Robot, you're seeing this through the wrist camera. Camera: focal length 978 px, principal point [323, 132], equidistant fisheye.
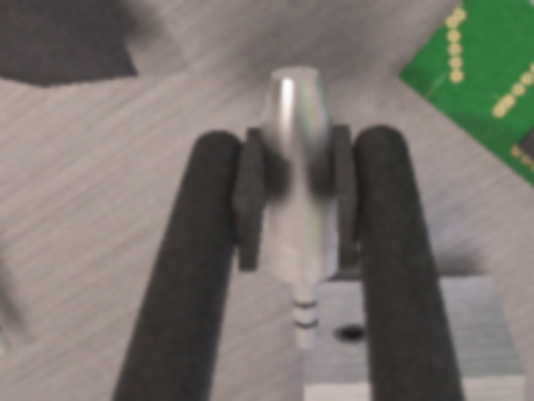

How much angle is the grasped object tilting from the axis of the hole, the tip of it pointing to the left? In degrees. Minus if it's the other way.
0
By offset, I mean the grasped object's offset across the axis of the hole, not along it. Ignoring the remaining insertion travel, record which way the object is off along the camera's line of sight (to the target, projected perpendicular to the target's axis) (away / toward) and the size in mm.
Toward, 3 mm
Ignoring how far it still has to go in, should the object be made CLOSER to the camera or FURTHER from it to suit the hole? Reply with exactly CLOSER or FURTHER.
FURTHER
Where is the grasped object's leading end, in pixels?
[307, 345]
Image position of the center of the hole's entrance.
[352, 333]
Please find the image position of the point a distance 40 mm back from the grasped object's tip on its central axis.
[296, 101]
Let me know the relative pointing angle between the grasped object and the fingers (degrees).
90 deg
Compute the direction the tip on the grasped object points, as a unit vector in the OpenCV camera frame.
[0.03, 0.94, 0.35]
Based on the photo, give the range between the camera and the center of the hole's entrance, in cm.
15.7 cm
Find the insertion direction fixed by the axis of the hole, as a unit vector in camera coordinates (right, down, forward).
[0.03, 0.95, 0.32]
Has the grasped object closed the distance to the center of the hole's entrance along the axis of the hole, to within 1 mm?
yes
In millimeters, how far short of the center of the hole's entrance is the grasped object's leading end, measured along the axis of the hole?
0 mm
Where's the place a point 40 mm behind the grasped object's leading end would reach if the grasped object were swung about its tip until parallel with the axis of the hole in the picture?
[296, 99]
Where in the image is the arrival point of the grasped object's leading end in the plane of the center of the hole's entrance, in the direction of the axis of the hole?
[307, 346]
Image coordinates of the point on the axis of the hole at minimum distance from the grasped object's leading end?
[352, 332]
